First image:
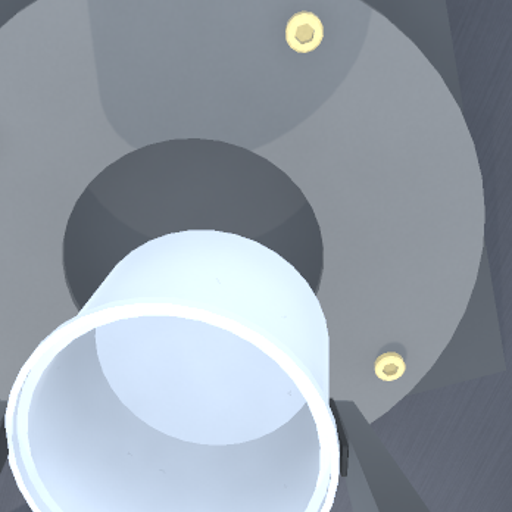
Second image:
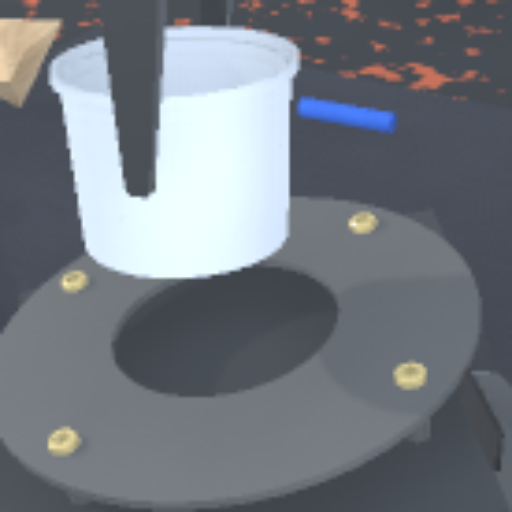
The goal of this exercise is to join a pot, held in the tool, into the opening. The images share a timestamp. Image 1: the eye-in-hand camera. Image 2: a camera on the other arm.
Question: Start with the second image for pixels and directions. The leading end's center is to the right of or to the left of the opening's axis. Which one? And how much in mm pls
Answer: Left, 3.0 mm
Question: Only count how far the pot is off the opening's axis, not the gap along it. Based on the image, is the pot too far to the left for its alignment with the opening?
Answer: Yes
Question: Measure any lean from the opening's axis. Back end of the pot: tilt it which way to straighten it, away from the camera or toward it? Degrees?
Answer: Toward the camera, 6°
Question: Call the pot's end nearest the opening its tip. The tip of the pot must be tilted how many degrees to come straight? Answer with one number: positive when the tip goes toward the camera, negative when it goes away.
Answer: -6°
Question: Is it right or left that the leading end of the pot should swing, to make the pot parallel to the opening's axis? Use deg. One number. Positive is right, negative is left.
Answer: 9
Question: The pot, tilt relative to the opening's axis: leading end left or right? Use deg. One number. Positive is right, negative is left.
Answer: -9
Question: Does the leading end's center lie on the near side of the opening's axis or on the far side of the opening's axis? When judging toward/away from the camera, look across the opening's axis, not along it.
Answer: Near side
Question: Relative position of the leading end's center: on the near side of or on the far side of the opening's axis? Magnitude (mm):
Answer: Near side, 1.6 mm
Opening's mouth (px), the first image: (193, 265)
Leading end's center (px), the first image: (207, 345)
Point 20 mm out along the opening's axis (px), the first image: (191, 322)
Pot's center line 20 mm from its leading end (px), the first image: (186, 406)
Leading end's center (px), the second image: (186, 233)
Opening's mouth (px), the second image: (223, 323)
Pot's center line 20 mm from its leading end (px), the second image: (179, 134)
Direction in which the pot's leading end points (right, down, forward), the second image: [0.06, 0.86, 0.51]
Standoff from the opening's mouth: 23.6 mm
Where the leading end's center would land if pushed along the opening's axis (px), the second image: (210, 330)
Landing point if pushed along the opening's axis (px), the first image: (207, 276)
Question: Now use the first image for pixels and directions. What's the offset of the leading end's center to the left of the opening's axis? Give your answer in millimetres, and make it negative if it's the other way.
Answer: -2.7
